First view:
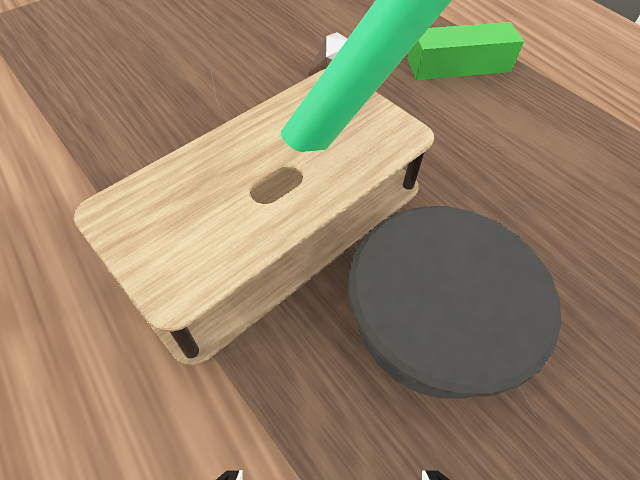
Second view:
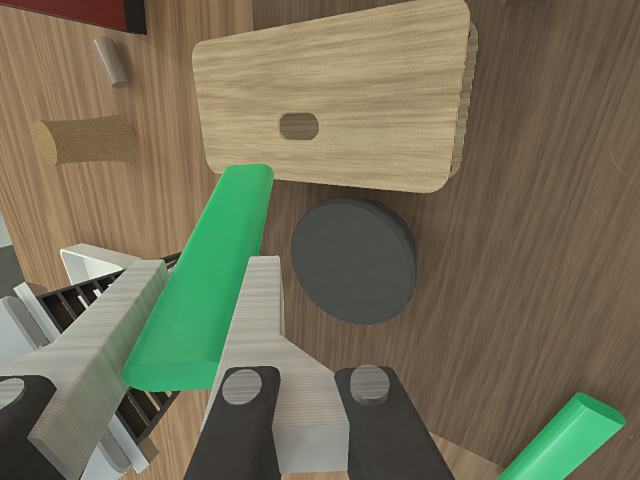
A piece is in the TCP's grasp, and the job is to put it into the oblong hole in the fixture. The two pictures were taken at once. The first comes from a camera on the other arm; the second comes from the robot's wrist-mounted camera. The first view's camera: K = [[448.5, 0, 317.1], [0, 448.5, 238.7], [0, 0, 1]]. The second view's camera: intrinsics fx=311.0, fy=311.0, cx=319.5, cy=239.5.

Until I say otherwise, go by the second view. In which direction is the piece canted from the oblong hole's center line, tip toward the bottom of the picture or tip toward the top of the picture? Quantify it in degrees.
Up, 20°
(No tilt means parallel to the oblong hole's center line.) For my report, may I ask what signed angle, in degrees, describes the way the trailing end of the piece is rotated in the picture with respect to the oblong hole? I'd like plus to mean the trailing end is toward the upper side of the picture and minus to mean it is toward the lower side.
-20°
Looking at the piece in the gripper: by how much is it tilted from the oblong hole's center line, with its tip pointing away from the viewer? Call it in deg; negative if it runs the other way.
+29
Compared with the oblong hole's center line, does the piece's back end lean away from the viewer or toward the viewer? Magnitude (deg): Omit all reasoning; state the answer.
Toward, 29°
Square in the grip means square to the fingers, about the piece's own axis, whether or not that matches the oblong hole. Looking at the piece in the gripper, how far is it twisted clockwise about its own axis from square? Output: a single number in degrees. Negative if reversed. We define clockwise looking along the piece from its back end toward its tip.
-2
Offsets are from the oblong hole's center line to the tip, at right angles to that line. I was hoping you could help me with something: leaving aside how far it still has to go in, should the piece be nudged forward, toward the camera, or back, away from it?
forward
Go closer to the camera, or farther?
Closer.
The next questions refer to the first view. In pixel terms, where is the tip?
(305, 139)
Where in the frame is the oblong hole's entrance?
(276, 183)
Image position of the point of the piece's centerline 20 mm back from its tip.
(350, 81)
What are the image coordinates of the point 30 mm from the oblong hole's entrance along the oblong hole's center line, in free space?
(271, 114)
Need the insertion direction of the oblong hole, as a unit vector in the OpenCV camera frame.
[-0.02, 0.56, 0.83]
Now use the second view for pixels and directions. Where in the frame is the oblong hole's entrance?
(297, 126)
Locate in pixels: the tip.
(248, 175)
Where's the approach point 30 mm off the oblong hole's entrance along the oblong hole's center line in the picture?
(248, 129)
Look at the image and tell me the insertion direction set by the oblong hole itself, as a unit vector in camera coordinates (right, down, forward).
[0.50, -0.32, 0.81]
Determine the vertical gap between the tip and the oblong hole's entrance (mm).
31.7 mm
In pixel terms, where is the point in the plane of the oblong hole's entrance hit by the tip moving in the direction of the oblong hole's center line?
(297, 164)
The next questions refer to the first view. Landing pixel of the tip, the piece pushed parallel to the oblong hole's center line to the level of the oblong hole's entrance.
(305, 211)
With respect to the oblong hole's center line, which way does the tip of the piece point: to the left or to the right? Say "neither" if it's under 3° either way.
Left
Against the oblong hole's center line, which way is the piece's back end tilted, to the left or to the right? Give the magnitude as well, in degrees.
Right, 34°
